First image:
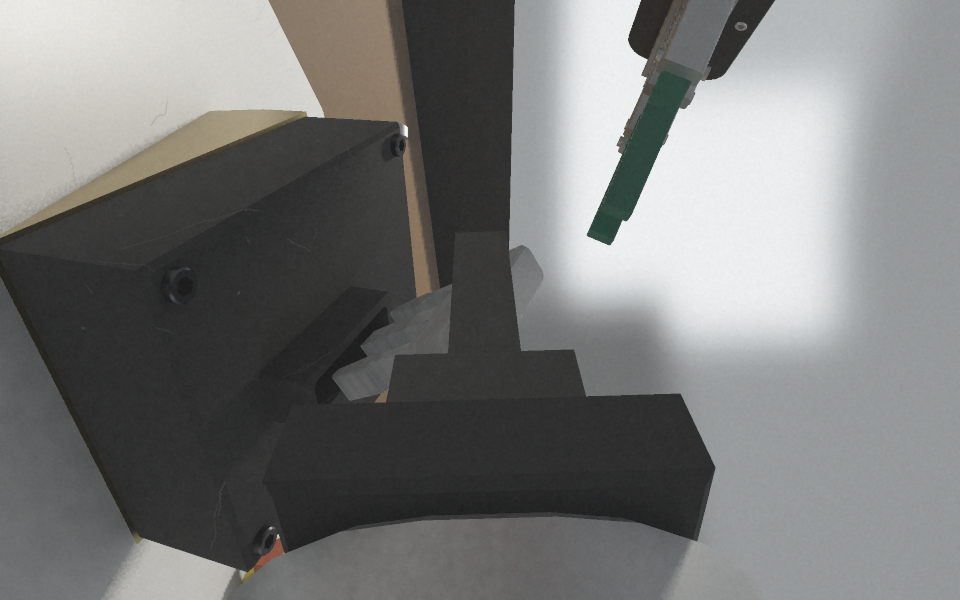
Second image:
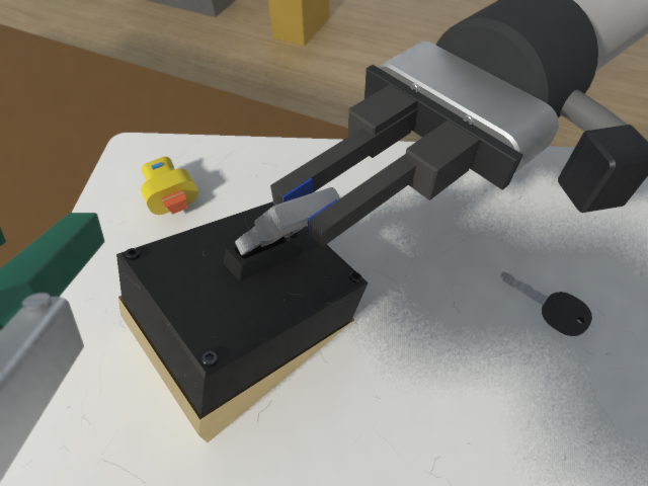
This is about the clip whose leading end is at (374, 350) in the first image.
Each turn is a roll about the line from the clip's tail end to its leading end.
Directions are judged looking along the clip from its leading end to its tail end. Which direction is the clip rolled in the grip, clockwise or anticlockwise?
Clockwise
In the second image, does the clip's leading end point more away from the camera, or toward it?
Away
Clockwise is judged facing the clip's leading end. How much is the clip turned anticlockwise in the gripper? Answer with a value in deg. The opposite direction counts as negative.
-2
